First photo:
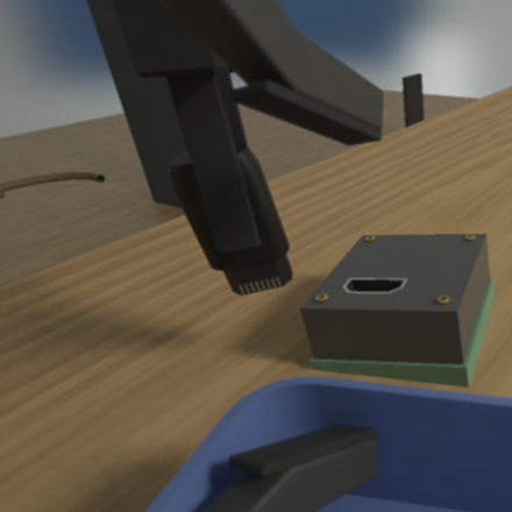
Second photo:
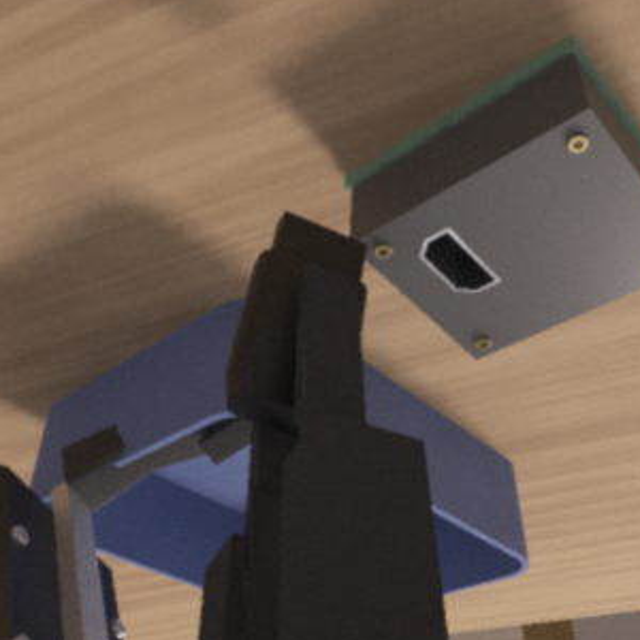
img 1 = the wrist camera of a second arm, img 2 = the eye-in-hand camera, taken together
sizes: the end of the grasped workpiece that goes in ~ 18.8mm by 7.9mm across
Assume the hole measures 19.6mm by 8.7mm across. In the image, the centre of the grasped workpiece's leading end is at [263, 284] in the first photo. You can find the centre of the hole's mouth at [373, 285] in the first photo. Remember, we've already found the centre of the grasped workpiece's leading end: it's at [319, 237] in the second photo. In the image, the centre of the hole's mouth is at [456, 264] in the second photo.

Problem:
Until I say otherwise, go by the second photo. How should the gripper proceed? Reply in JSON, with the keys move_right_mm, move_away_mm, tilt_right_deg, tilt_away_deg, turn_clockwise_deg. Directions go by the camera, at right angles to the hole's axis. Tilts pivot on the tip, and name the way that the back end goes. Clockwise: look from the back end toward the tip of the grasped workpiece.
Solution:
{"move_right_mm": 29.9, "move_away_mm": 16.2, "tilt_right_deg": 6, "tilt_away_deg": -5, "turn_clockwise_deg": 24}
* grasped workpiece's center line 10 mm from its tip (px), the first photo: [252, 258]
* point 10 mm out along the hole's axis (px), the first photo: [368, 258]
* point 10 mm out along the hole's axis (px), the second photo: [458, 297]
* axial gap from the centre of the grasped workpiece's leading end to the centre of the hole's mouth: 8 mm
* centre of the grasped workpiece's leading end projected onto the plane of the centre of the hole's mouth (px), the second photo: [321, 212]
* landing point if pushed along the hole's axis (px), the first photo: [270, 305]
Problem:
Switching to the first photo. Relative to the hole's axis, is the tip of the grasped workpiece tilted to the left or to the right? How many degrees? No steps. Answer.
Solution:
right, 3.3°
